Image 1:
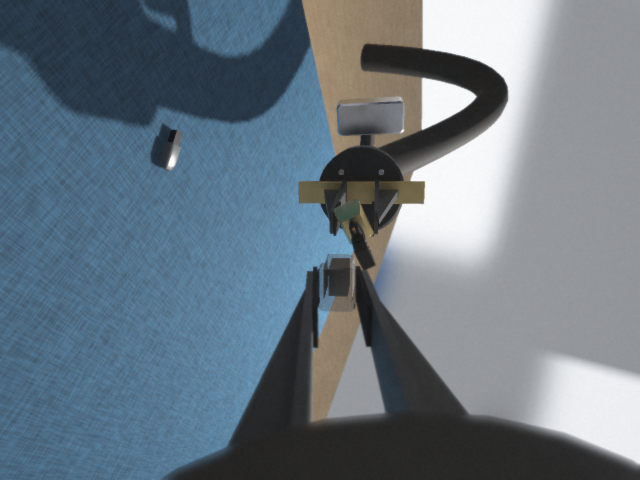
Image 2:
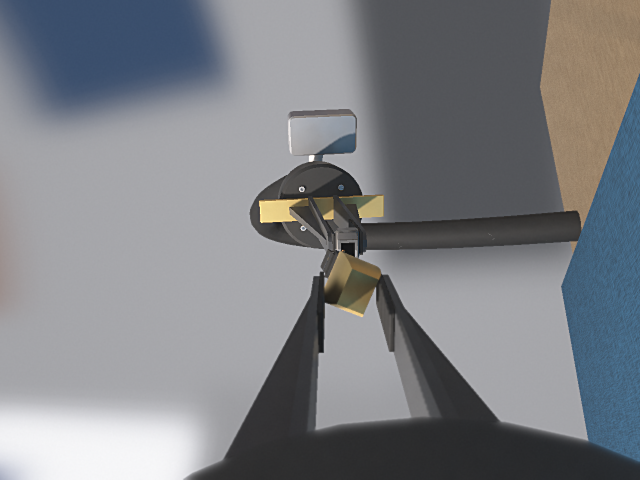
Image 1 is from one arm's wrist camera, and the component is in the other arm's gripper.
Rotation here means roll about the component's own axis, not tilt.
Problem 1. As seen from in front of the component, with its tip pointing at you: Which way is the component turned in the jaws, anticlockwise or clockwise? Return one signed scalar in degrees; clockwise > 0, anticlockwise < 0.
-25
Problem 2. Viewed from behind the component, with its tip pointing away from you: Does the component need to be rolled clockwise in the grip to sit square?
no
